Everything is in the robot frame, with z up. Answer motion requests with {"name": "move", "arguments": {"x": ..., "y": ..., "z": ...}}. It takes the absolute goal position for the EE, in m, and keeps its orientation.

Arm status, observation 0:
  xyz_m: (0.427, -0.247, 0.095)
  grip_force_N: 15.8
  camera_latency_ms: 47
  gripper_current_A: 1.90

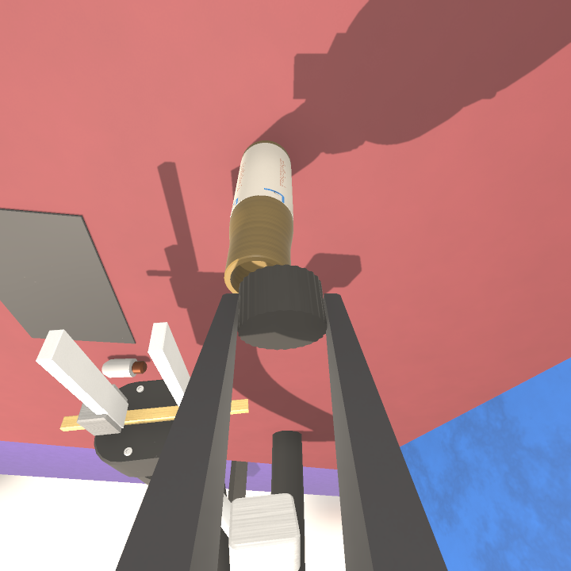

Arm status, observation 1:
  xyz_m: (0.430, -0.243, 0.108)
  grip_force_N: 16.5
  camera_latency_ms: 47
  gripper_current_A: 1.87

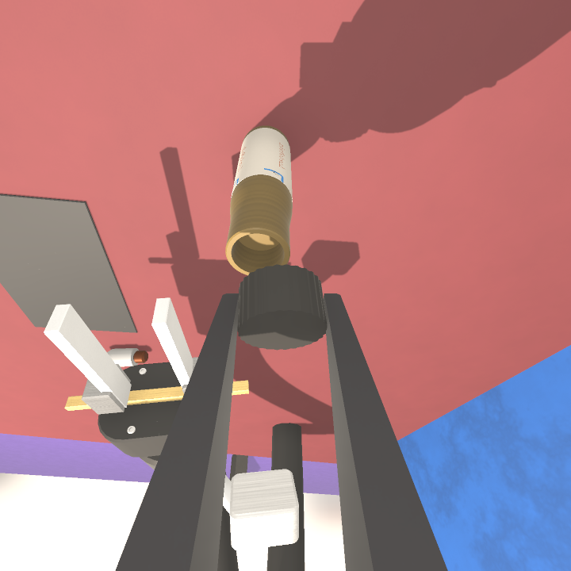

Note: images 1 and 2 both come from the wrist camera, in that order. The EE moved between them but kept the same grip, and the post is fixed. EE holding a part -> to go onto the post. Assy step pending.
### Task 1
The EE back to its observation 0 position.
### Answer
{"name": "move", "arguments": {"x": 0.427, "y": -0.247, "z": 0.095}}
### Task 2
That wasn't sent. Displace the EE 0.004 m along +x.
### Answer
{"name": "move", "arguments": {"x": 0.434, "y": -0.243, "z": 0.108}}
